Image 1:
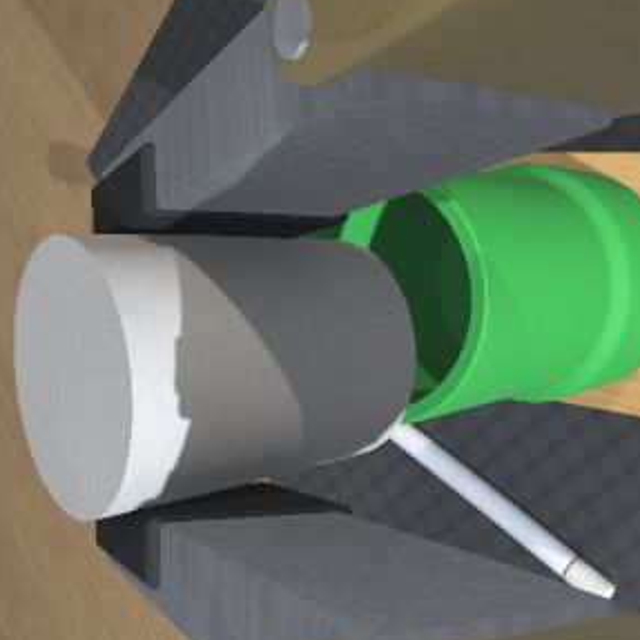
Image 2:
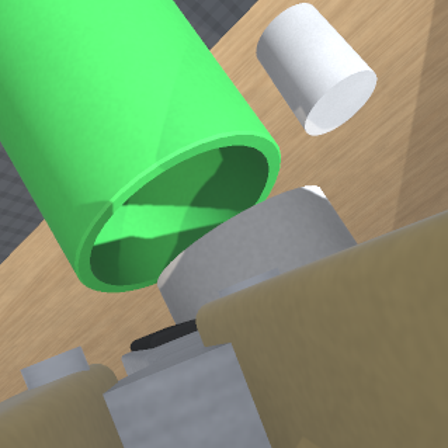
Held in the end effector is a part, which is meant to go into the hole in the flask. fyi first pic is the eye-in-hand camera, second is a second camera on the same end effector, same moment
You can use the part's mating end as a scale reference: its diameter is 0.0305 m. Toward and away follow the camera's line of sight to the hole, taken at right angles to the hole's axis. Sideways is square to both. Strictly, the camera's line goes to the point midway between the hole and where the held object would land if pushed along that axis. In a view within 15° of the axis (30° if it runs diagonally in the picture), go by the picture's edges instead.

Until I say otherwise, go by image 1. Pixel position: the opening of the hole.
[375, 294]
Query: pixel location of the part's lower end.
[341, 347]
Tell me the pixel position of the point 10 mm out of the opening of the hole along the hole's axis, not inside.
[329, 297]
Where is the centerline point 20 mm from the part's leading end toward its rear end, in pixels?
[217, 361]
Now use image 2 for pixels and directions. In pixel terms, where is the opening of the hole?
[180, 222]
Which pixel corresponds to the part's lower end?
[238, 241]
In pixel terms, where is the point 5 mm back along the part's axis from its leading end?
[253, 268]
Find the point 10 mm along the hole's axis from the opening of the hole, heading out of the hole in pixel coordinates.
[213, 273]
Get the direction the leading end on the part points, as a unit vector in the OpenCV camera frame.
[-0.46, -0.88, 0.13]
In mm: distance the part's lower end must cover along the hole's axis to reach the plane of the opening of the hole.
6 mm
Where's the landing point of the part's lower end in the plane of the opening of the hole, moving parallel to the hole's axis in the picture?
[216, 209]
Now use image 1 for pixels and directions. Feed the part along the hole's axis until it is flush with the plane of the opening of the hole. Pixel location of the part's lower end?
[370, 343]
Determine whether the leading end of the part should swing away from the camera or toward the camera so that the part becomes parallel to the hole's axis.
away
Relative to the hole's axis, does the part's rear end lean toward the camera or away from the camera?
away
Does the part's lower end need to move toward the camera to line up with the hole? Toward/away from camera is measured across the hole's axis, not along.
yes
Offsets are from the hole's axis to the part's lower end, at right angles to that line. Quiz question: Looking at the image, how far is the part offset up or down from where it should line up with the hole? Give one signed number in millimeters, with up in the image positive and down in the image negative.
-7 mm
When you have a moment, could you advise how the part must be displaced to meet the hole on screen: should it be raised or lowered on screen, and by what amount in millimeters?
Raised, 7 mm
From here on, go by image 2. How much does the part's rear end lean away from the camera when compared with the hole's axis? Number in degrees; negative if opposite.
9
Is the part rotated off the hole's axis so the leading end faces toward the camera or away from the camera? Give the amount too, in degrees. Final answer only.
9° toward
